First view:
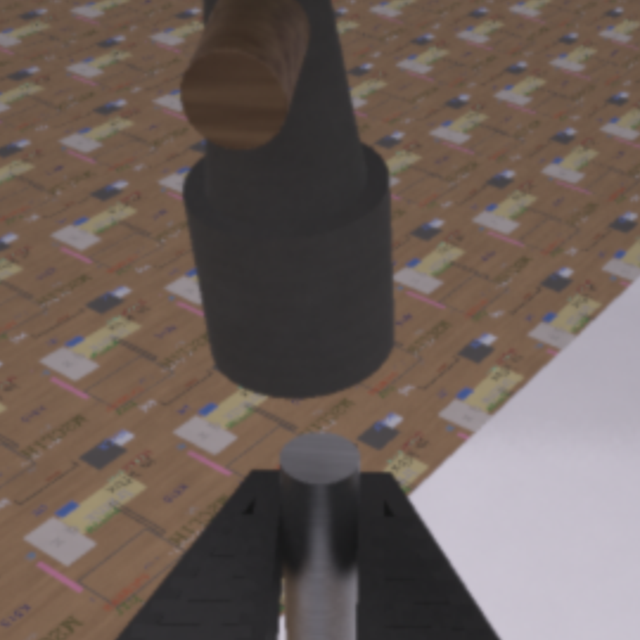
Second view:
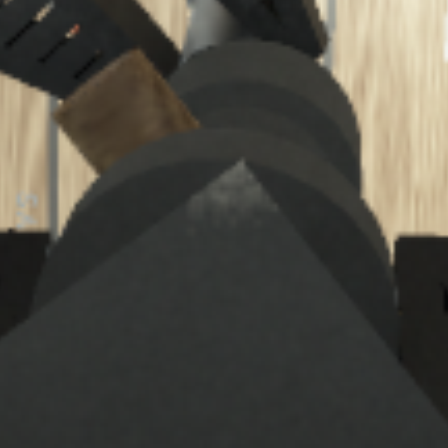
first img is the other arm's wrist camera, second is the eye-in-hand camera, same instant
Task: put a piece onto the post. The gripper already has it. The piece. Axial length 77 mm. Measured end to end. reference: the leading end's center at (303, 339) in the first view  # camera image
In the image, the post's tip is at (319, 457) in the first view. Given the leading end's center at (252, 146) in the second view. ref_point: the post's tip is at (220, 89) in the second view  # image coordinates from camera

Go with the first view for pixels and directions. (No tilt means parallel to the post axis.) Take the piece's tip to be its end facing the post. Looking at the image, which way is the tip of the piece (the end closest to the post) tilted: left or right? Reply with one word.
right
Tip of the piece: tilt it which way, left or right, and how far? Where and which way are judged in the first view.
4.0° to the left
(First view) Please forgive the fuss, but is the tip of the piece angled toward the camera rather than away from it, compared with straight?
No
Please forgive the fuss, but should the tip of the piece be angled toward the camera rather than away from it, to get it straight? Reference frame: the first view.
Yes
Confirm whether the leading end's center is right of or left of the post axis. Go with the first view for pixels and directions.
Left
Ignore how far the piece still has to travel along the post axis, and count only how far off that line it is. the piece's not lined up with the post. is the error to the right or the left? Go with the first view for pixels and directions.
to the left
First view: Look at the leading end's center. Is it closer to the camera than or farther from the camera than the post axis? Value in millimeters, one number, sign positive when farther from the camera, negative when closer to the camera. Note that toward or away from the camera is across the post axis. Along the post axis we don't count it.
+3.7
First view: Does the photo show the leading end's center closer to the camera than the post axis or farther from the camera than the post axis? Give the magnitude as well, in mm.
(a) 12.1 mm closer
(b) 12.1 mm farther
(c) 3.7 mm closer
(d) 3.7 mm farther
d
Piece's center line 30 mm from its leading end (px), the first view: (277, 99)
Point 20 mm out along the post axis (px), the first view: (319, 319)
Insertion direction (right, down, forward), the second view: [0.02, -0.35, 0.94]
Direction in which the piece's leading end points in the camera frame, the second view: [0.03, -0.25, 0.97]
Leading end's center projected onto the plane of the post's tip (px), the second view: (257, 100)
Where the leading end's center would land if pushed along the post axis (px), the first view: (304, 438)
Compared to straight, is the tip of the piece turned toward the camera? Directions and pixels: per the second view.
No
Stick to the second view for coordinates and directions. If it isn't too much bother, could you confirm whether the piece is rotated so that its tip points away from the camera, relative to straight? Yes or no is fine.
Yes
